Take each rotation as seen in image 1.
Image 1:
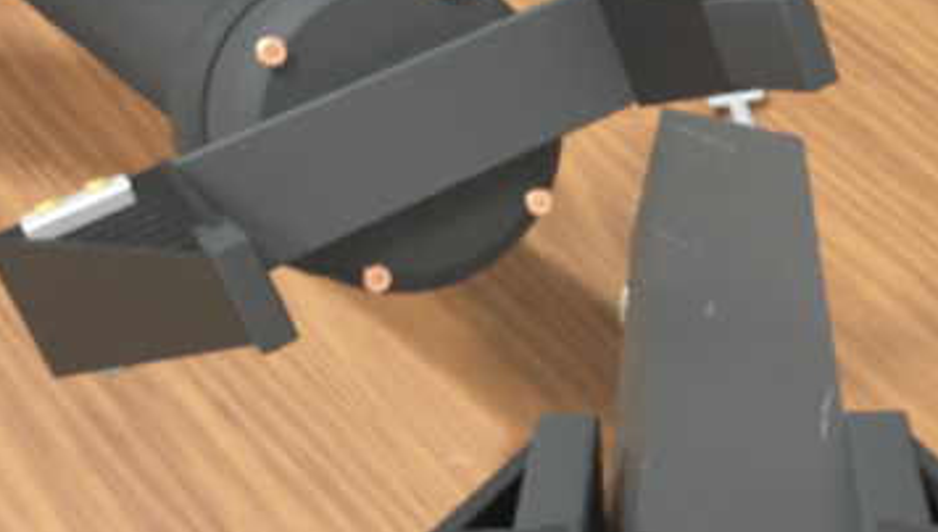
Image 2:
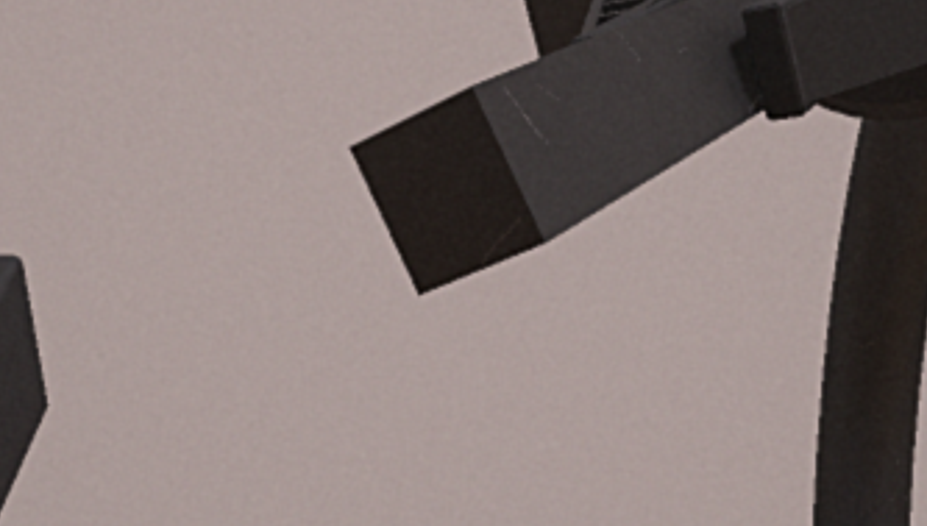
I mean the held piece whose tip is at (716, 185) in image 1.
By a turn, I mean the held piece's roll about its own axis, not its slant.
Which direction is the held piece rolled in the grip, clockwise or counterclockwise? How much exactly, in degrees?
14° clockwise

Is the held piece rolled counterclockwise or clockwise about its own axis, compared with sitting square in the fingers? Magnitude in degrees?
14° clockwise
